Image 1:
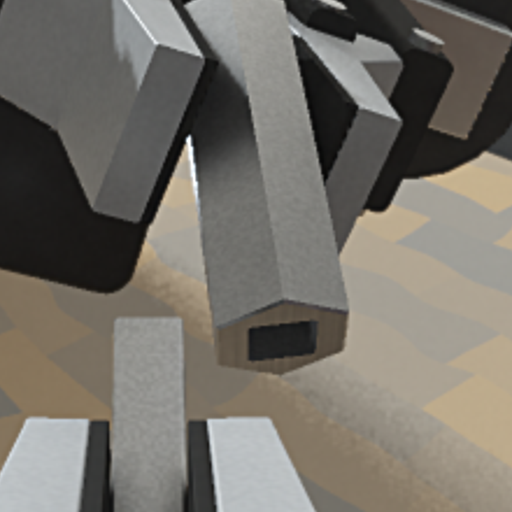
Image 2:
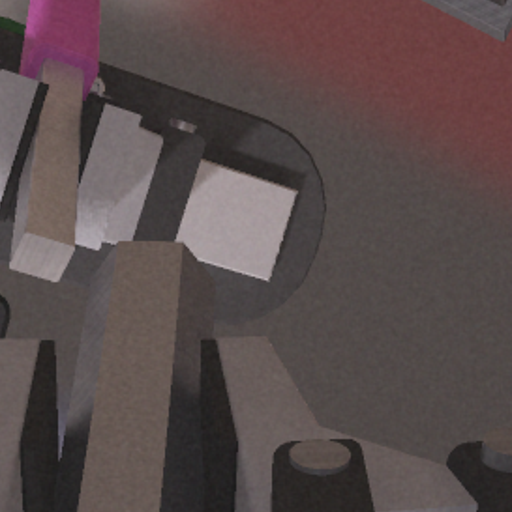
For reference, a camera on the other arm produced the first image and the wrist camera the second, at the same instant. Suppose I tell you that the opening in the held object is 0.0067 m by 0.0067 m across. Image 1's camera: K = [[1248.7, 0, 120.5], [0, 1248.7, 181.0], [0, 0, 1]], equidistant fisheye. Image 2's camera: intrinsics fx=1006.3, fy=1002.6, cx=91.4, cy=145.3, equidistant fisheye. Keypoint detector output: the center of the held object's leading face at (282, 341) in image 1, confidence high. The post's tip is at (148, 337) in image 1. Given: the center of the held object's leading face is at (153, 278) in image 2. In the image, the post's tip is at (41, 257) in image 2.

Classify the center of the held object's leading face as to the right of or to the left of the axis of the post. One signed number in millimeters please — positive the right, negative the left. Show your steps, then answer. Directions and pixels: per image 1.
Leading end at (282, 341), post at (148, 337)
Gap along the axis ≈ 1.8 mm
Pushed straight on, it lands at (283, 357)
Its miss has a component of 134.2 px to the right
Scale that way ≈ 10.66 px/mm
Offset = 134.2 / 10.66 = 12.6 mm
Answer: 12.6
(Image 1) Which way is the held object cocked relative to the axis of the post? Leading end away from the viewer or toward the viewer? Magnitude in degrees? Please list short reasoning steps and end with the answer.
Leading end at (282, 341)
30 mm back along its center line: (242, 104)
If it were straight, that would be at (263, 116)
The difference has a component of 13.9 px toward the viewer
At about 6.31 px/mm, that's 13.9 / 6.31 = 2.2 mm
Its back end leans asin(2.2 / 30) = 4° that way, so its leading end points away from the viewer
Answer: 4° away
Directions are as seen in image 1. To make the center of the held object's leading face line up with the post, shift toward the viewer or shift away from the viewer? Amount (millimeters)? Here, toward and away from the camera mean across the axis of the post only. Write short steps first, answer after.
Image 1: leading end at (282, 341), post at (148, 337)
Image 2: leading end at (153, 278), post at (41, 257)
Let g be the gap along the axis, d the offset away from image 1's camera, and s the offset to the right in image 1
s ≈ 12.6 mm
In image 1 it looks -0.4 mm out along the axis: 0.83 g - 0.56 d + 0.04 s = -0.4
In image 2 it looks 13.3 mm across the axis (right is positive): 0.33 d + 0.94 s = 13.3
Solving: g = 1.9 mm, d = 4.4 mm
Answer: 4.4 mm toward
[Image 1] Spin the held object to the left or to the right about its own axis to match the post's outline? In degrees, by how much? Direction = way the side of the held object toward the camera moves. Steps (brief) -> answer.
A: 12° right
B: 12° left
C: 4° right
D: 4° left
Across its leading end, its midline runs from (216, 348) to (347, 333)
Matched to the post, that would run from (216, 346) to (347, 335)
So it's rolled about 4° to the left
Answer: C
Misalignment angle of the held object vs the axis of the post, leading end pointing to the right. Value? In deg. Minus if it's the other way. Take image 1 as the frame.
4
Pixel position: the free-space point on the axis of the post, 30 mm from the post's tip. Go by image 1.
(148, 106)
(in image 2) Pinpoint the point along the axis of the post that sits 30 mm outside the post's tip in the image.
(24, 464)
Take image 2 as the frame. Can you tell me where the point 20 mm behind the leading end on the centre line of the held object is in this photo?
(138, 413)
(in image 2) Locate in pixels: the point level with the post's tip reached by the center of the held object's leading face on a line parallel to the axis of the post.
(152, 267)
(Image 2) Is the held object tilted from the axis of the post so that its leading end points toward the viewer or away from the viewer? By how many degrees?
2° toward
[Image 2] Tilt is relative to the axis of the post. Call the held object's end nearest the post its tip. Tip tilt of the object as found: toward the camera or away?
As found, the tip is tilted 2° toward the camera.
